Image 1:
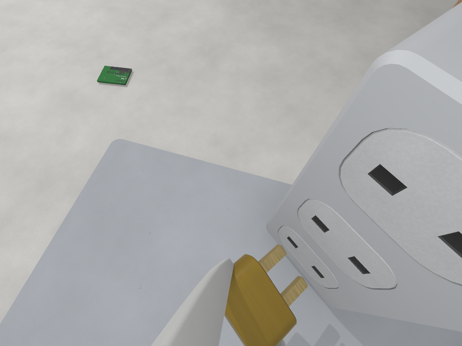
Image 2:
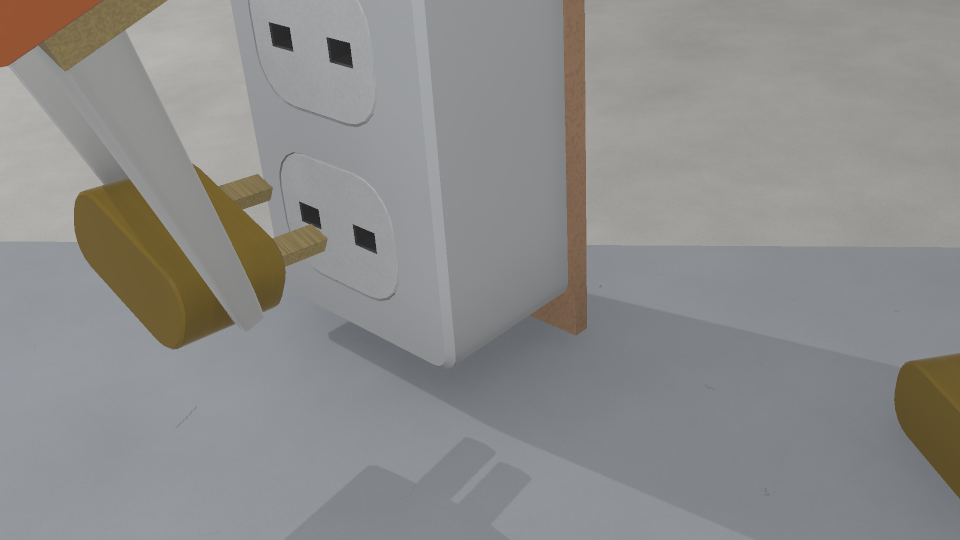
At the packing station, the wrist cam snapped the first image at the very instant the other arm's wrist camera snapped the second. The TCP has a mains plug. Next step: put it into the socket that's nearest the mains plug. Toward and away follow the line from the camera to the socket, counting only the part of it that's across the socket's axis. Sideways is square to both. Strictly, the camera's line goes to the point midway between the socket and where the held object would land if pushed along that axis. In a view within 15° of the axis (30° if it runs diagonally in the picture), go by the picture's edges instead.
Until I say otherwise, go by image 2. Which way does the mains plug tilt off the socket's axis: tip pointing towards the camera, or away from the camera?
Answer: away

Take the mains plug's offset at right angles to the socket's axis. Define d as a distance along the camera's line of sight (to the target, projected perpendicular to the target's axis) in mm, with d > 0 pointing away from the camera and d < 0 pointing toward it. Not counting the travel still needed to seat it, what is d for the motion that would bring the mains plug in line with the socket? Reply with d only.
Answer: 2.7

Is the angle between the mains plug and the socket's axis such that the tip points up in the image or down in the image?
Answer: down

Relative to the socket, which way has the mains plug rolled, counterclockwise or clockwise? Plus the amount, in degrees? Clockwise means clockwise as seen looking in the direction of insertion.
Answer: clockwise, 20°

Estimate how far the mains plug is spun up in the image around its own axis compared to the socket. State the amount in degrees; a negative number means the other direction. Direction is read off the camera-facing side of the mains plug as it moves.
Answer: -20
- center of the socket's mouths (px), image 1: [304, 256]
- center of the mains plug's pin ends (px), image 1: [293, 264]
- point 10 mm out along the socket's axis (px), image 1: [293, 267]
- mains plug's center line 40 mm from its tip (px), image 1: [240, 315]
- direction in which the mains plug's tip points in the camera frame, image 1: [0.77, -0.51, 0.38]
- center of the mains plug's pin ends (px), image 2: [292, 211]
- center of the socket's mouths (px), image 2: [336, 226]
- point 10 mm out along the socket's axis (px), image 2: [306, 241]
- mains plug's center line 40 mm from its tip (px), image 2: [149, 261]
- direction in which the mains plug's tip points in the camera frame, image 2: [0.67, -0.32, 0.67]
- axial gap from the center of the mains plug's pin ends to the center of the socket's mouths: 11.3 mm
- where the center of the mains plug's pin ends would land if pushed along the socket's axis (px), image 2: [327, 194]
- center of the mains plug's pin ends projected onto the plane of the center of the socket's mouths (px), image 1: [306, 252]
